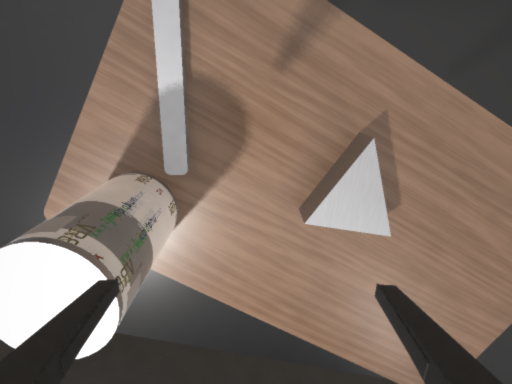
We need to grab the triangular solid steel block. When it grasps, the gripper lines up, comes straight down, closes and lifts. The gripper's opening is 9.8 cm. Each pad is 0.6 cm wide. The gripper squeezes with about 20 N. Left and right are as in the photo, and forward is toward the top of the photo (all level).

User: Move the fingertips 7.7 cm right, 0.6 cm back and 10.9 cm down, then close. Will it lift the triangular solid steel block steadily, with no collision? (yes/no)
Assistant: no

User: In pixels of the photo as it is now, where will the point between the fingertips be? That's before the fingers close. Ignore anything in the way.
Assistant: (356, 202)
